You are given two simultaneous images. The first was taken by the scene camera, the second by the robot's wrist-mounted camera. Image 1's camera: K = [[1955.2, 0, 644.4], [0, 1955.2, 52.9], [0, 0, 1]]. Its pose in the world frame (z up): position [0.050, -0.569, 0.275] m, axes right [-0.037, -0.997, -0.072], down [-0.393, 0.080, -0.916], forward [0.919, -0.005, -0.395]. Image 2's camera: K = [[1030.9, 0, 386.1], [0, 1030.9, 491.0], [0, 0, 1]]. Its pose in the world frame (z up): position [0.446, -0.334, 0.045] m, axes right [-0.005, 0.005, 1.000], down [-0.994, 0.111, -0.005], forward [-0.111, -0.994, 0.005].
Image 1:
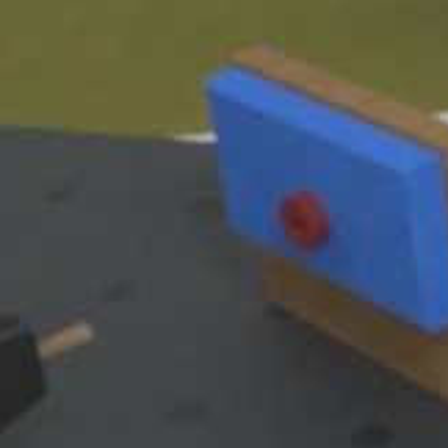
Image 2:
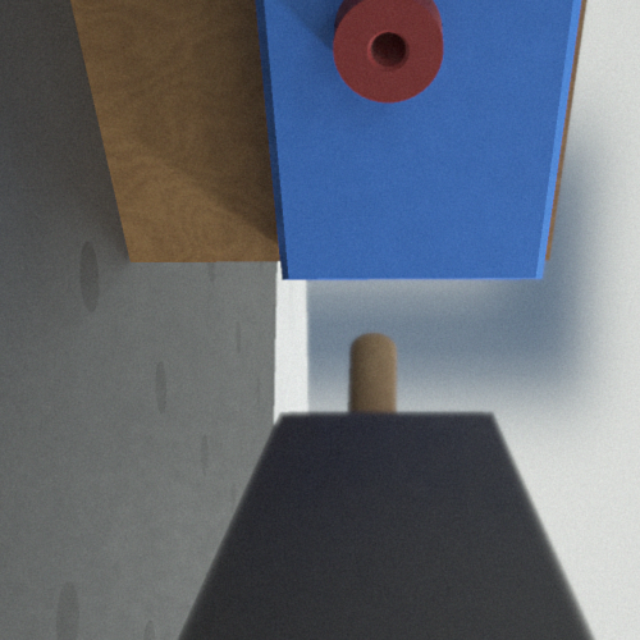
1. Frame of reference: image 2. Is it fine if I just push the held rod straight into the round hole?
No. Tilt the held rod's back end 2.1 degrees away from the camera, pivoting on its tip. Move the held rod 2.0 mm right. Then slide it straight in.
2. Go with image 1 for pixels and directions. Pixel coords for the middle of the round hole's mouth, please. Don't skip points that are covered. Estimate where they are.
(296, 225)
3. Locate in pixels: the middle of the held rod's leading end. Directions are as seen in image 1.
(87, 331)
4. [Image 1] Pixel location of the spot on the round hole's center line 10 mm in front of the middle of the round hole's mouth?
(263, 240)
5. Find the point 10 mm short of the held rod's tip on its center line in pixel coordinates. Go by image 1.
(48, 349)
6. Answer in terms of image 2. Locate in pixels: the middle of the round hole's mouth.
(388, 51)
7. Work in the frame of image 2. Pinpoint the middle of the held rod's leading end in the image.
(373, 351)
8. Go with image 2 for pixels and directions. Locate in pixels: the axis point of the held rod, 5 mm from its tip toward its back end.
(372, 384)
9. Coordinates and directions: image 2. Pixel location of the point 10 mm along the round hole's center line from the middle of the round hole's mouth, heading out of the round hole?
(389, 88)
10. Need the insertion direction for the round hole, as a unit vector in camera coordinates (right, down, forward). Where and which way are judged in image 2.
[-0.01, -0.76, 0.65]
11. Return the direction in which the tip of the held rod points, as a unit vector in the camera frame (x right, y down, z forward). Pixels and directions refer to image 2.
[0.00, -0.73, 0.68]
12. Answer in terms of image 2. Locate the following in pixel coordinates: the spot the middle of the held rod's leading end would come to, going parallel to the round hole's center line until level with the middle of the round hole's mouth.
(373, 54)
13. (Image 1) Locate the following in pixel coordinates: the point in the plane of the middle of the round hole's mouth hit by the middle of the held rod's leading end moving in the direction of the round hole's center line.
(298, 232)
